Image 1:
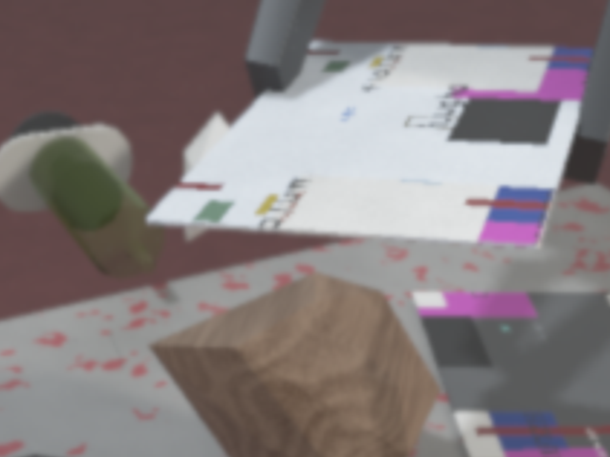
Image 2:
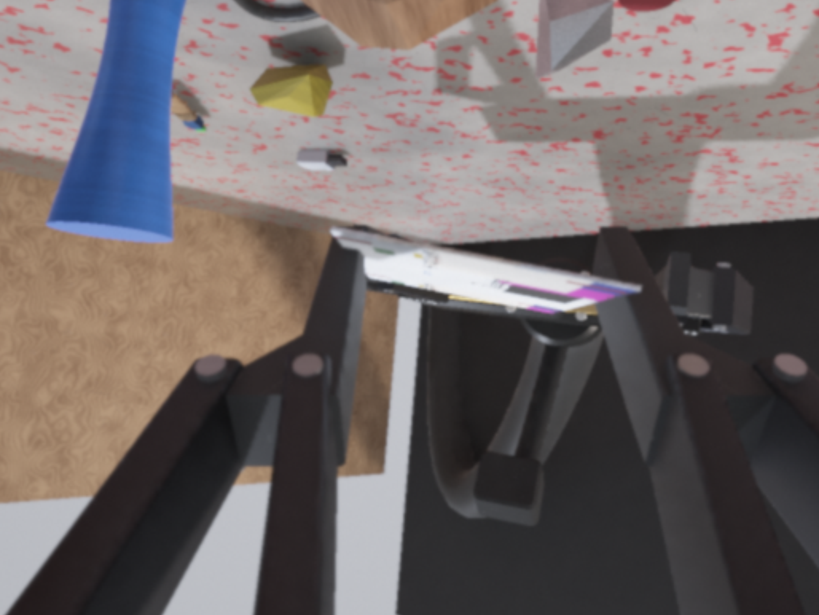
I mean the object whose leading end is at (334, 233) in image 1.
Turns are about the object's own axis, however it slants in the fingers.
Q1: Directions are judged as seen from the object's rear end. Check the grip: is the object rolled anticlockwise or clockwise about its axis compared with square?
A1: Clockwise
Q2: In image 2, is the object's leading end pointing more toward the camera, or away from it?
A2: Away
